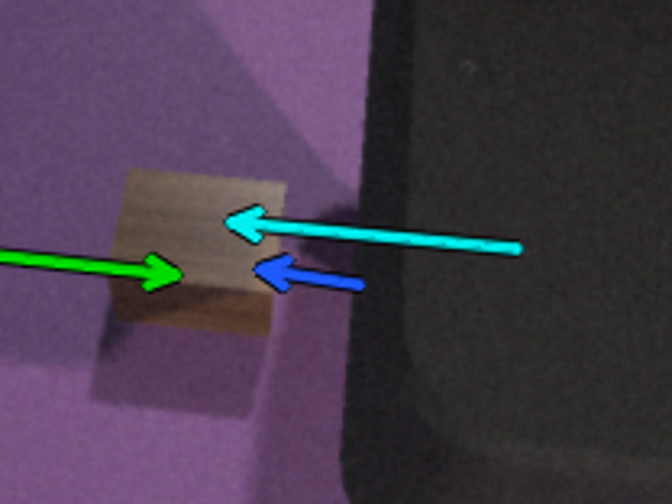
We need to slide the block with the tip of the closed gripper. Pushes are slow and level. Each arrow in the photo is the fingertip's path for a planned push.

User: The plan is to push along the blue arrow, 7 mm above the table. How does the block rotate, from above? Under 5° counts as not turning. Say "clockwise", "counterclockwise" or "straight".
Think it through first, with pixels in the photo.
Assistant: The push goes from [360, 284] to [260, 269].
In the photo, it goes mostly left.
The center of mass is at [200, 253]. Projected to the push's height, it's at [200, 259].
The push's line passes through the center of mass.
Pushing left, through the center of mass, slides it with almost no turn.
Answer: straight
